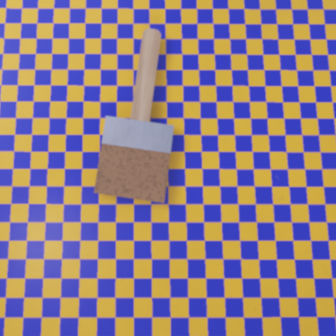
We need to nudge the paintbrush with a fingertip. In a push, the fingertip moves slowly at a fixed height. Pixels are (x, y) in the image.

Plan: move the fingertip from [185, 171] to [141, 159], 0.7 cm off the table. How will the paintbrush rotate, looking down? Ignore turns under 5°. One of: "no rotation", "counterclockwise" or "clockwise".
clockwise
